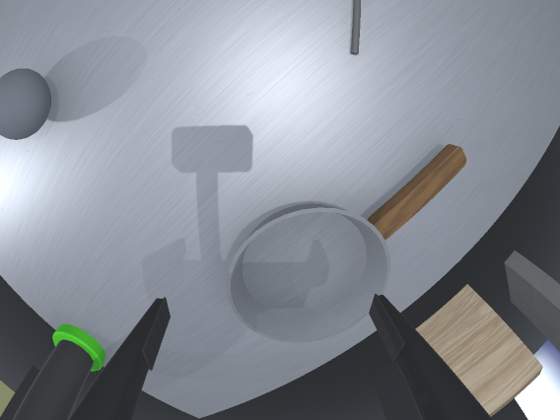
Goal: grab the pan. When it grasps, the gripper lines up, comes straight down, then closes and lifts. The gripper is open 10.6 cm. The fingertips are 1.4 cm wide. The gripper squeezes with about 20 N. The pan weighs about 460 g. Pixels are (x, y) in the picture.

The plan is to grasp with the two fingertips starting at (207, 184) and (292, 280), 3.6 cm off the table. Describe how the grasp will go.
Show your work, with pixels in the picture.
Way in: clear.
Between the pads: nothing. They close 0.2 cm short of it.
Answer: The fingers miss it, and close on air.
